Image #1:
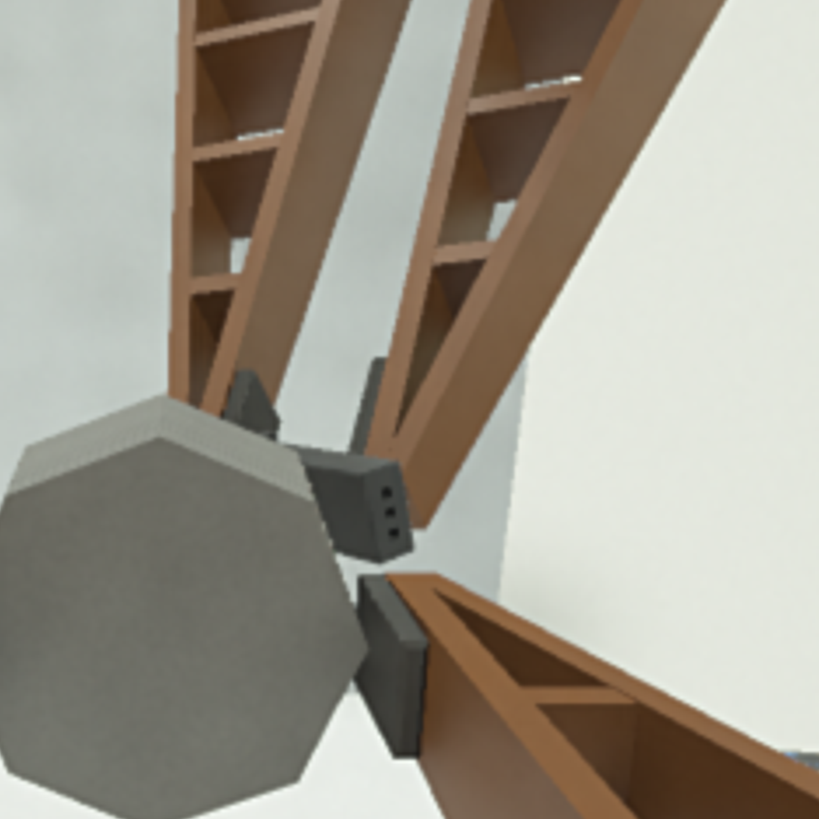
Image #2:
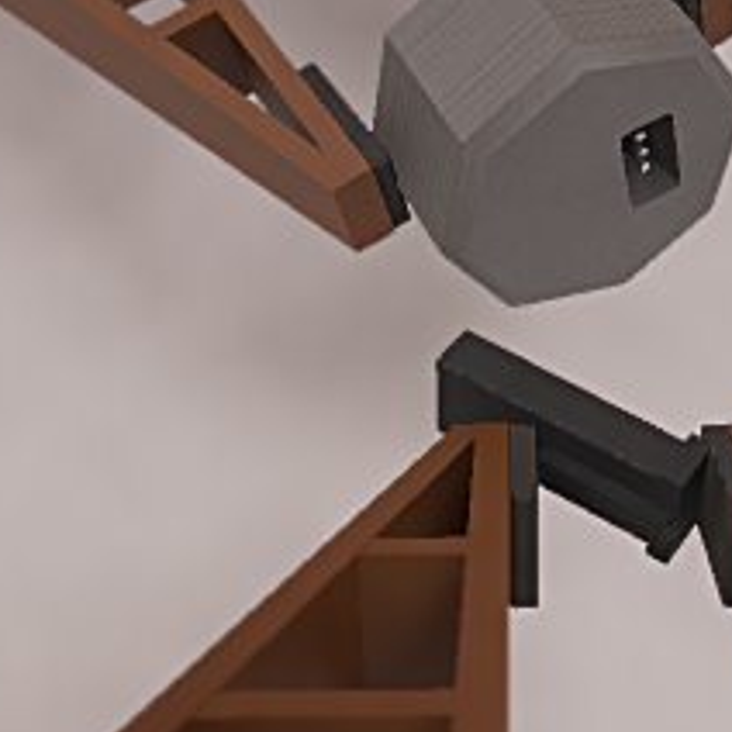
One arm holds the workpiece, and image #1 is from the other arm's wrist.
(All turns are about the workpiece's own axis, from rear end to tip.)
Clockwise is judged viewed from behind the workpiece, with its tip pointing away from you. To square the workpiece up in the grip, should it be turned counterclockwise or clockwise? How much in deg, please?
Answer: counterclockwise, 3°
